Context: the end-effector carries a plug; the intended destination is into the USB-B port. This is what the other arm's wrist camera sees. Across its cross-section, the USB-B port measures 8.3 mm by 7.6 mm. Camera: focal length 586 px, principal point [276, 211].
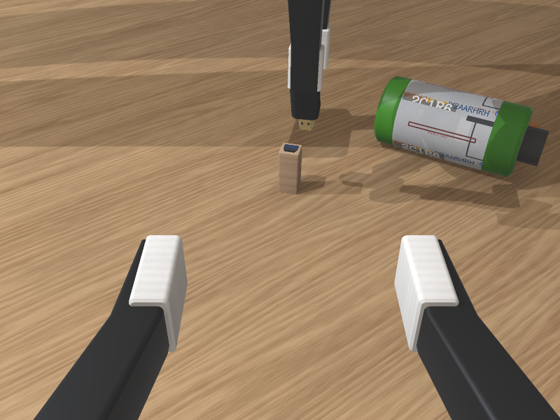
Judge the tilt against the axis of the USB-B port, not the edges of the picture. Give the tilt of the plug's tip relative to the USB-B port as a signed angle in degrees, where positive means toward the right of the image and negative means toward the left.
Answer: +3°

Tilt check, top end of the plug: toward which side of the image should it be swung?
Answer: Right

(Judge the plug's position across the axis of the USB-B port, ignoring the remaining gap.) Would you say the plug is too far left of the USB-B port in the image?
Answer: No

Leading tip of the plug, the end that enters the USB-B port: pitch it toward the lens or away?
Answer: Toward the lens

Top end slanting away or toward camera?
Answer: toward

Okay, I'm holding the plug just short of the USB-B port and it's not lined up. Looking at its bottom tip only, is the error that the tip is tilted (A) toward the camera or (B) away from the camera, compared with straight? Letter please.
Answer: B
